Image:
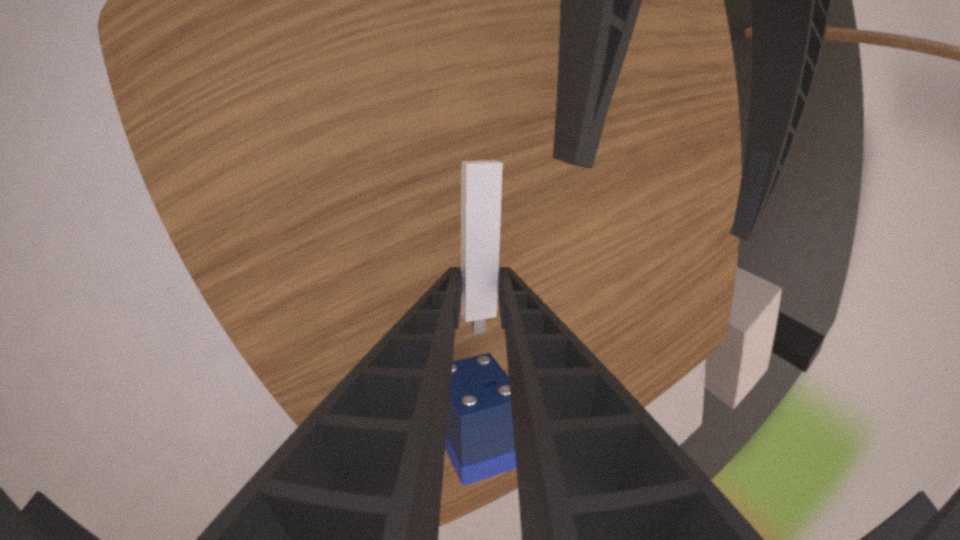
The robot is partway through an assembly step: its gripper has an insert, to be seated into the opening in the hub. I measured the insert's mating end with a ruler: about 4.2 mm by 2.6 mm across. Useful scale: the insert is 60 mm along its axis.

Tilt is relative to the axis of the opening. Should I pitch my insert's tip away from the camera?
No.
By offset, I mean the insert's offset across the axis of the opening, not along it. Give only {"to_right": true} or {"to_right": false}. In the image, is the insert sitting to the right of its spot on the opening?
{"to_right": false}
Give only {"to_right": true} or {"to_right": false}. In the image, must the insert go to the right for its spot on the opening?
{"to_right": true}
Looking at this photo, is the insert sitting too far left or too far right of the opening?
It's sitting too far left.
